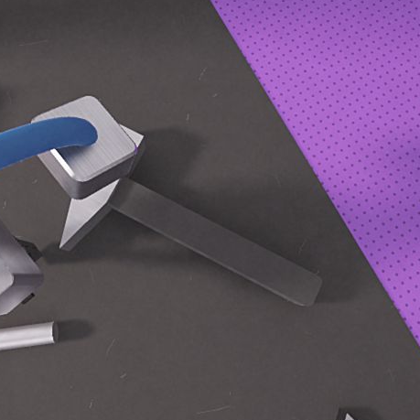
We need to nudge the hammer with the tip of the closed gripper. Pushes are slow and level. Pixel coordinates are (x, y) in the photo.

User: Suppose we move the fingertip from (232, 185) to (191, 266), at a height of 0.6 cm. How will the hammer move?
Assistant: It slides, and turns clockwise by about 25° (seen from above).
